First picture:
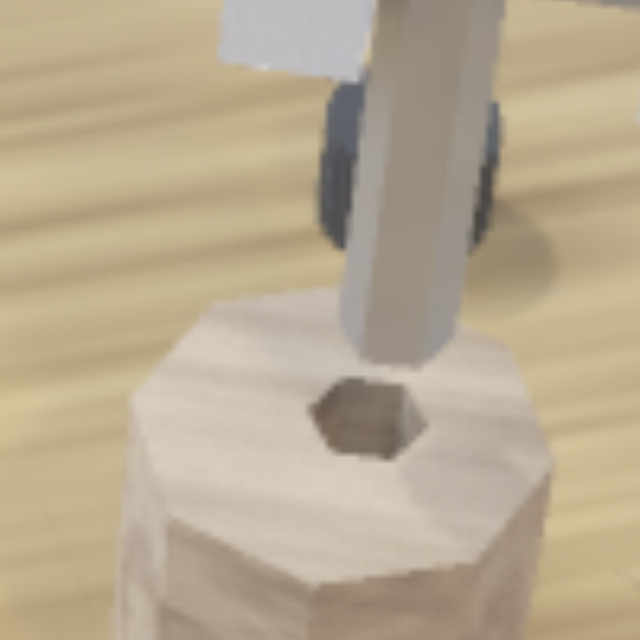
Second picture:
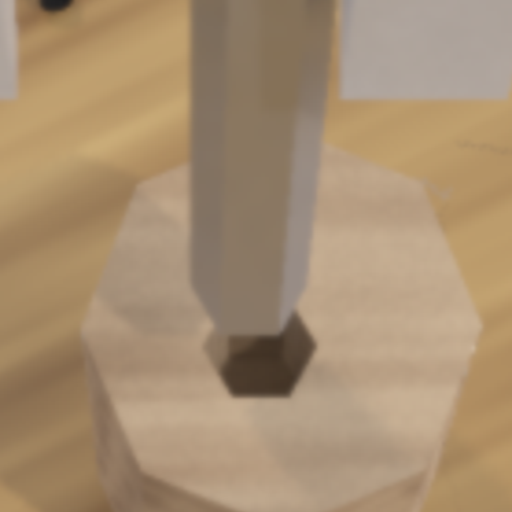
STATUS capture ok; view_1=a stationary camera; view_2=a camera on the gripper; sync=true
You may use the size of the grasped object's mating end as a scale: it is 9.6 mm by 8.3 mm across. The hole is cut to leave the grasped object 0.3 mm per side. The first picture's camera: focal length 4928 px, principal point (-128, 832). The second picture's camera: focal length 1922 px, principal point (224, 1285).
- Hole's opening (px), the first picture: (368, 418)
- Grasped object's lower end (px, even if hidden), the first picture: (395, 333)
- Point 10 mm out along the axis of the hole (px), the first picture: (379, 332)
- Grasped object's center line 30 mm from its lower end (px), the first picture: (432, 66)
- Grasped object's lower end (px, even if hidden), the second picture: (248, 289)
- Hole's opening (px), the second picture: (260, 346)
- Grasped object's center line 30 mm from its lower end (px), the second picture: (260, 46)
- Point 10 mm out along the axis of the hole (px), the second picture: (264, 290)
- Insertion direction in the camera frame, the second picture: [-0.02, -0.02, 1.00]
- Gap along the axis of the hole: 10.1 mm
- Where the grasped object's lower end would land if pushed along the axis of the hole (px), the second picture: (245, 347)
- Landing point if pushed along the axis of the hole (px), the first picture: (383, 420)
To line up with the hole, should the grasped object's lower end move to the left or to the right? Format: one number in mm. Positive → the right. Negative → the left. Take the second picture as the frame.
1.3
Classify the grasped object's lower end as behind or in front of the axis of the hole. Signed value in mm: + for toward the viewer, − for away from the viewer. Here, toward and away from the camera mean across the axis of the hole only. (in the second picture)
0.1
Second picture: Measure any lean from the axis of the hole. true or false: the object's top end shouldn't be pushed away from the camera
true
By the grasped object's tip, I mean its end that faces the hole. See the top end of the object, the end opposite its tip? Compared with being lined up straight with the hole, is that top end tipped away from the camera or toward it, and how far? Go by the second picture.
Away from the camera, 3 degrees.
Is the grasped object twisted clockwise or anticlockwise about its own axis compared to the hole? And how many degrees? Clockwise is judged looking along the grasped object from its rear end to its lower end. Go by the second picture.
0 degrees
